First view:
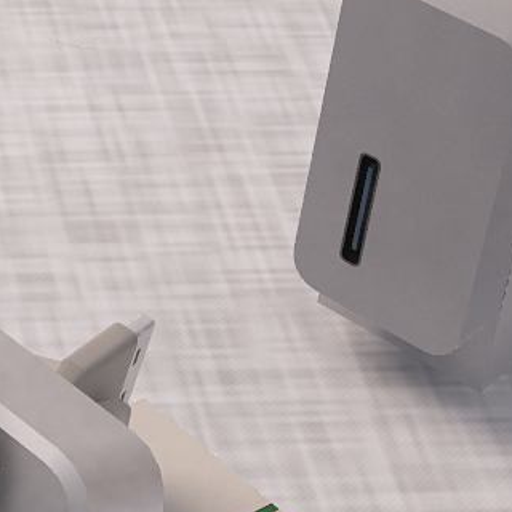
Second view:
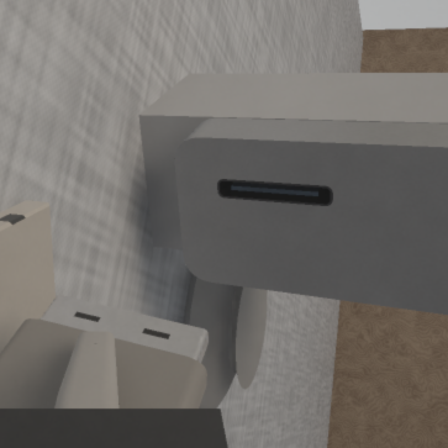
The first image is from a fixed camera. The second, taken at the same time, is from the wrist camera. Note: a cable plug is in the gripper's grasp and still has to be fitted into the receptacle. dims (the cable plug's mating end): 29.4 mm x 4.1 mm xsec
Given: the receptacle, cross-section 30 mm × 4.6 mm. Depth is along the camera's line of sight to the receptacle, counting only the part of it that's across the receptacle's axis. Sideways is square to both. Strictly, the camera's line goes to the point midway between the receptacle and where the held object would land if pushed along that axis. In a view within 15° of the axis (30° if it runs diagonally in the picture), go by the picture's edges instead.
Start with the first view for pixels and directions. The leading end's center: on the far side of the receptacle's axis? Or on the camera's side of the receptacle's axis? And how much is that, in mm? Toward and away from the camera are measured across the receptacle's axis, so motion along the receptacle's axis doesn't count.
Far side, 12.5 mm
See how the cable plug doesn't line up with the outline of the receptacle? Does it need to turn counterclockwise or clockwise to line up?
counterclockwise
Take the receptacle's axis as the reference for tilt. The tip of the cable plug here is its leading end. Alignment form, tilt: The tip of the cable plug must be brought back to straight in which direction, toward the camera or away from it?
The tip must be brought back 4° toward the camera.
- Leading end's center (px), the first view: (132, 365)
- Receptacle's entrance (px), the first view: (360, 210)
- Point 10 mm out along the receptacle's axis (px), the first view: (334, 227)
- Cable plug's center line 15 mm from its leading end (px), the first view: (93, 394)
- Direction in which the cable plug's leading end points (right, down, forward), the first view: [0.67, -0.40, 0.63]
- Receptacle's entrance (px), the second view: (273, 192)
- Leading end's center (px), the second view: (129, 319)
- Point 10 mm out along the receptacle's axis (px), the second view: (264, 208)
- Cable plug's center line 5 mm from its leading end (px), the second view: (119, 337)
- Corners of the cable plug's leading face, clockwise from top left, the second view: (55, 292), (209, 329), (208, 346), (57, 309)
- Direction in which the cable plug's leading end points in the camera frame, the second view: [0.36, -0.43, 0.83]
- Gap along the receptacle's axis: 72.8 mm
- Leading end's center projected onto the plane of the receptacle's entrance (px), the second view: (235, 165)
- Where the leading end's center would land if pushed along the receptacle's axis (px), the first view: (327, 231)
